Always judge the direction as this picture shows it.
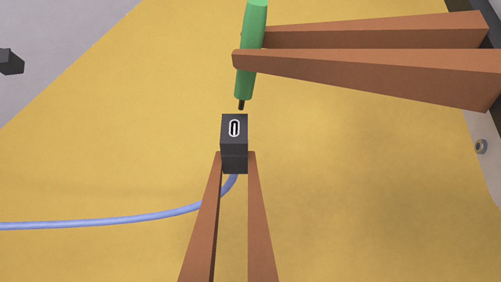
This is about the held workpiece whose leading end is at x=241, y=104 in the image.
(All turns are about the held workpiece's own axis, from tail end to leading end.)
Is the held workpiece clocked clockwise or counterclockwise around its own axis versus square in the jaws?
Counterclockwise
